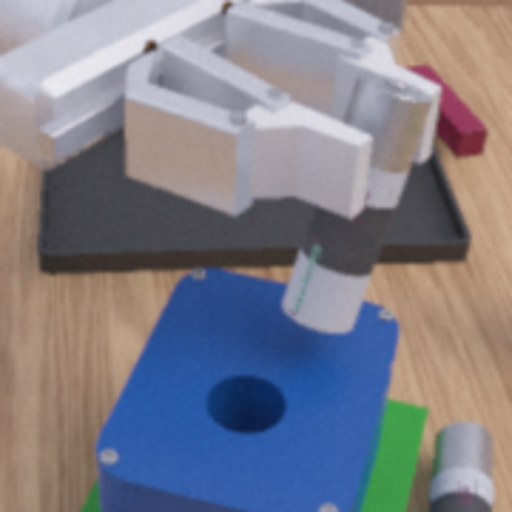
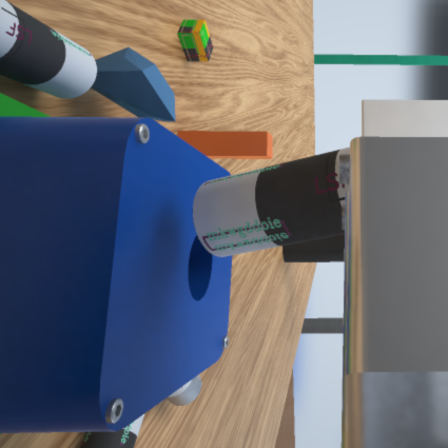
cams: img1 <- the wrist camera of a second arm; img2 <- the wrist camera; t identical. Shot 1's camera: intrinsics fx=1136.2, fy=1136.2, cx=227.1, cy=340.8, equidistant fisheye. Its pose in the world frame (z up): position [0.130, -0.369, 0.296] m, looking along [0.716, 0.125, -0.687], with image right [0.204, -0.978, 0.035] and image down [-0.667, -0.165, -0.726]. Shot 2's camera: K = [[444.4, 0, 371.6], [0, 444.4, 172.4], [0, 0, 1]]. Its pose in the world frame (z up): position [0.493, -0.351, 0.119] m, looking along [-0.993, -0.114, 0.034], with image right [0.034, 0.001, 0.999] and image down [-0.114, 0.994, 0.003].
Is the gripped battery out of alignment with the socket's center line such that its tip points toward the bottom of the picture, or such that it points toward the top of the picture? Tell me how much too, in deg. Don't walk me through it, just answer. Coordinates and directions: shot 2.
9° down
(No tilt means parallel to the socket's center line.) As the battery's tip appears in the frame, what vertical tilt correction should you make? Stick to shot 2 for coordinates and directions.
Tip tilted up
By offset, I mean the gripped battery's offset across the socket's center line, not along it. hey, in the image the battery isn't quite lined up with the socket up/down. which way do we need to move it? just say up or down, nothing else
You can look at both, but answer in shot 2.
down
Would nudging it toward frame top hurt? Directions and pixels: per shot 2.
Yes
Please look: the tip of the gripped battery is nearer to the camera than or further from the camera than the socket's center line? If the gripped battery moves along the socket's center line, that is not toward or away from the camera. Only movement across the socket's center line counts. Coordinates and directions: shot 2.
nearer
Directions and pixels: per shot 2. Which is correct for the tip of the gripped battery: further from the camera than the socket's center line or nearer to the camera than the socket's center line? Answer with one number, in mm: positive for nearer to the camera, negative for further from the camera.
27.2
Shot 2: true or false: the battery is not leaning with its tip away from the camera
false
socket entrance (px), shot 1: (246, 403)
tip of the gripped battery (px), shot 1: (317, 315)
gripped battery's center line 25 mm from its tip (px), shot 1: (344, 237)
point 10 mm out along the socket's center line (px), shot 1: (248, 378)
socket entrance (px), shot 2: (201, 265)
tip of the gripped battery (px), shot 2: (217, 218)
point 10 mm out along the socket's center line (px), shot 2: (232, 265)
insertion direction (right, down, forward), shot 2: [-1.00, 0.00, -0.03]
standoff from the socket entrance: 12.9 mm
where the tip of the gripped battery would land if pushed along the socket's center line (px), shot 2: (169, 218)
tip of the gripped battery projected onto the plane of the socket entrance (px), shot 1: (313, 348)
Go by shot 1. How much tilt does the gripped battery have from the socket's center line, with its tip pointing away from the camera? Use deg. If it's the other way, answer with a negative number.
-17
